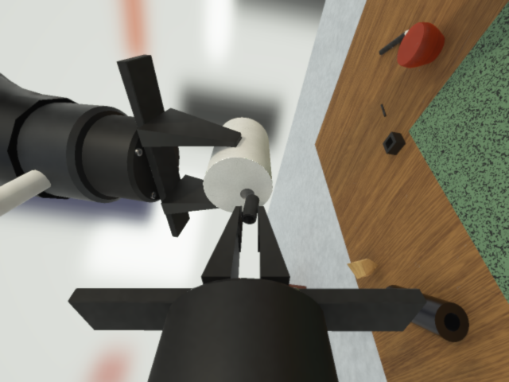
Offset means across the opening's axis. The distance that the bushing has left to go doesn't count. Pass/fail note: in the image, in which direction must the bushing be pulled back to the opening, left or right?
Left

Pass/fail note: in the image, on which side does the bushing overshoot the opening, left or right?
Right

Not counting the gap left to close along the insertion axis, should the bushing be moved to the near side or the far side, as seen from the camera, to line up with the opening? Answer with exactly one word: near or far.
near

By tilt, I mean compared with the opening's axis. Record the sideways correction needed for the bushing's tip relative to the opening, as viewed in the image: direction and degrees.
Left, 6°

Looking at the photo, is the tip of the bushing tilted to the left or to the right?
To the right.

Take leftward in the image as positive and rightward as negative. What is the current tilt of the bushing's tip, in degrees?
-6°
